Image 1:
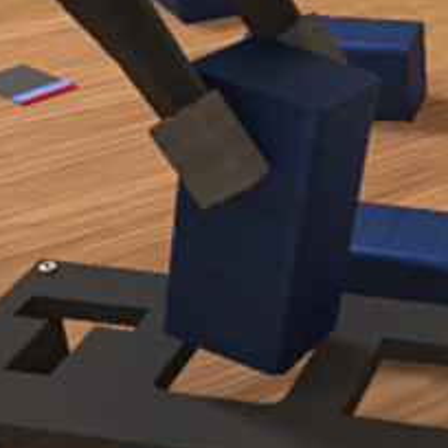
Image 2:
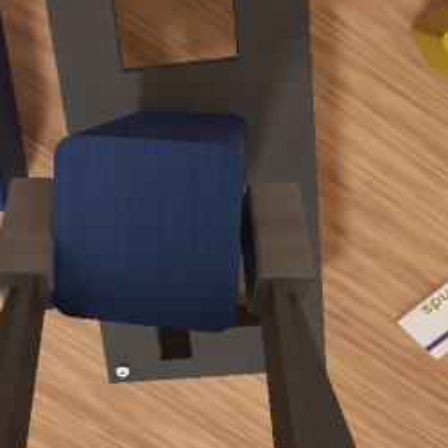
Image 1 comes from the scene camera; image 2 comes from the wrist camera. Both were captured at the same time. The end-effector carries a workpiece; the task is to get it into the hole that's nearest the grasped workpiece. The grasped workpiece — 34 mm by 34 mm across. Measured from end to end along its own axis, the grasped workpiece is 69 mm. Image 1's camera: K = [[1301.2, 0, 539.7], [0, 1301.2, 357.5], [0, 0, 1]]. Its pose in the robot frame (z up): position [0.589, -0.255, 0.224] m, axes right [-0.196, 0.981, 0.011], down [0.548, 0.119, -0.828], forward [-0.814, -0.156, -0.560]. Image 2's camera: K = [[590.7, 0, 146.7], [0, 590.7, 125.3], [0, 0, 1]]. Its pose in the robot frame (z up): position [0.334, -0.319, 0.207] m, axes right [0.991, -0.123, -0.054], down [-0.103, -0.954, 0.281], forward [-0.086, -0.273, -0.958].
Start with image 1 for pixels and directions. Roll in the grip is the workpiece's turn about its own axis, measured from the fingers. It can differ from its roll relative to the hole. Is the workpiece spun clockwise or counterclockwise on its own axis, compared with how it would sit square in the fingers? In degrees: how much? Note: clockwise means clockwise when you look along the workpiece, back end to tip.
clockwise, 1°
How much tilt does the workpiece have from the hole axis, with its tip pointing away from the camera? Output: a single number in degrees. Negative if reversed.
0
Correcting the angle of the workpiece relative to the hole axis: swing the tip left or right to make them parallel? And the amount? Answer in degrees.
right, 13°
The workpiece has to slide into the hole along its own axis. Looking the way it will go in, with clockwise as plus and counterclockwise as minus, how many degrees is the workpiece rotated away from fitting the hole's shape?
+8°
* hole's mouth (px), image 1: [239, 358]
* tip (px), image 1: [251, 327]
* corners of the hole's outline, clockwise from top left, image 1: [204, 316], [325, 330], [279, 405], [147, 388]
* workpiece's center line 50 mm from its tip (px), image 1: [277, 147]
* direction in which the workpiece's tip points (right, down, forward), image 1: [-0.23, 0.84, 0.50]
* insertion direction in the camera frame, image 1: [-0.01, 0.83, 0.56]
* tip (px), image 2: [186, 170]
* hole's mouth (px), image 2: [191, 171]
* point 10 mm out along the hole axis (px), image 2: [191, 183]
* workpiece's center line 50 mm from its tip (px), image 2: [160, 209]
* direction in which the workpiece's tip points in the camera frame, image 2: [0.18, -0.09, 0.98]
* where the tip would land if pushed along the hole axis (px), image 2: [186, 159]
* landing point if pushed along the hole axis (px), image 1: [256, 358]
